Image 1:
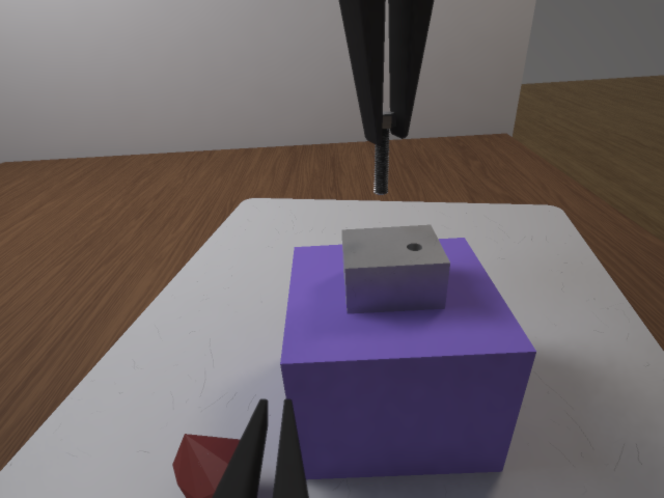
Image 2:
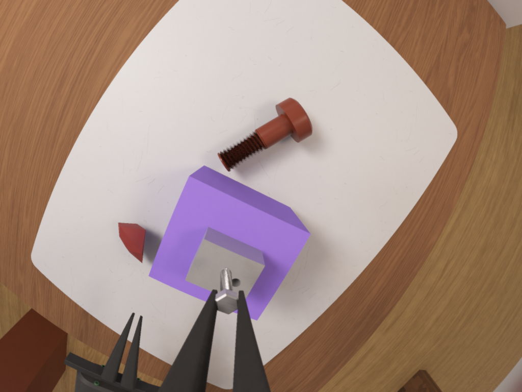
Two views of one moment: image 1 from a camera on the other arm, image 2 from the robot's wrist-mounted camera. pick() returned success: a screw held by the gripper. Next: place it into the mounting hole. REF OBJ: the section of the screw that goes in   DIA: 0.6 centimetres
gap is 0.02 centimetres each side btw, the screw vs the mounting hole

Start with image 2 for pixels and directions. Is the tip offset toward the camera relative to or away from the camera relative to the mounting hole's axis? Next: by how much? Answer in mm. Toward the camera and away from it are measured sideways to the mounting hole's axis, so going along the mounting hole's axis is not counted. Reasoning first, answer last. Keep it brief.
Image 2: tip at (225, 272), mounting hole at (235, 282)
Image 1: tip at (380, 192), mounting hole at (414, 247)
Let g be the gap along the axis, d the offset away from image 2's camera, and s the offset to the right in image 2
s ≈ -5.8 mm
In image 2 it looks -5.3 mm out along the axis: 0.52 g + 0.85 d + 0.03 s = -5.3
In image 1 it looks 21.9 mm out along the axis: 0.86 g - 0.41 d + 0.3 s = 21.9
Solving: g = 19.1 mm, d = -17.7 mm
Answer: toward, 17.7 mm

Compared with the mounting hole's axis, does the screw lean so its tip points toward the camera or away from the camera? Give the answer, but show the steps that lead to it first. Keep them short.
Tip at (225, 272)
30 mm back along its center line: (227, 302)
If it were straight, that would be at (223, 305)
The difference has a component of 3.5 px toward the camera
At about 1.83 px/mm, that's 3.5 / 1.83 = 1.9 mm
Its tail end leans asin(1.9 / 30) = 4° that way, so its tip points away from the camera
Answer: away

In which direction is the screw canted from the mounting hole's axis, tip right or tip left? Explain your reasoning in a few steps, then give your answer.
Tip at (225, 272)
30 mm back along its center line: (227, 302)
If it were straight, that would be at (223, 305)
The difference has a component of 3.6 px right
At about 2.34 px/mm, that's 3.6 / 2.34 = 1.5 mm
Its tail end leans asin(1.5 / 30) = 3° that way, so its tip points left
Answer: left
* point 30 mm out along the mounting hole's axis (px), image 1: (418, 178)
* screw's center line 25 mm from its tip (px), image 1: (382, 132)
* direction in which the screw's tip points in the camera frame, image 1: [0.04, 0.90, 0.43]
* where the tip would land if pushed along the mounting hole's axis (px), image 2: (227, 257)
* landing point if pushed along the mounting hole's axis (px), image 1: (380, 232)
